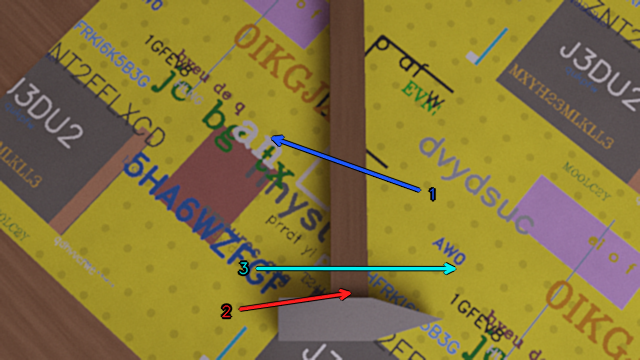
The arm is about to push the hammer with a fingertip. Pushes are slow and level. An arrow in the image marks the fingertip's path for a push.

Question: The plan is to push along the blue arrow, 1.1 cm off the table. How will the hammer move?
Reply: It slides, and turns counterclockwise by about 35° (seen from above).
